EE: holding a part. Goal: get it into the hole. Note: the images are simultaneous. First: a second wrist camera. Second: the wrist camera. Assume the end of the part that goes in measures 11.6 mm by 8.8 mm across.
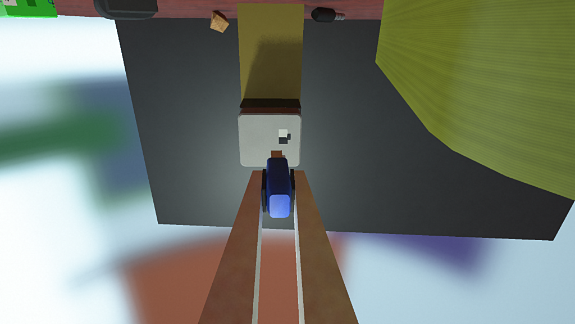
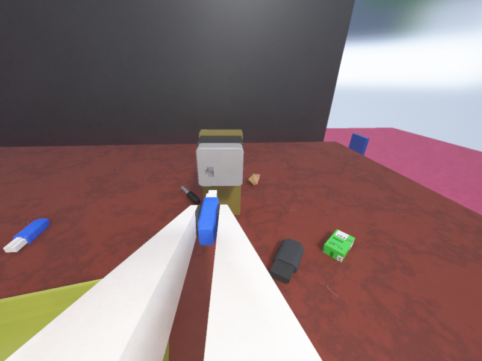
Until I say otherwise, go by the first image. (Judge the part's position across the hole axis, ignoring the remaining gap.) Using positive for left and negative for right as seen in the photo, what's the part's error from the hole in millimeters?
+5.4 mm

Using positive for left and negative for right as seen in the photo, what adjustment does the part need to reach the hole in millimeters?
-5.4 mm

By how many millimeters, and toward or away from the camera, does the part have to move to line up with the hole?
2.3 mm away from the camera.
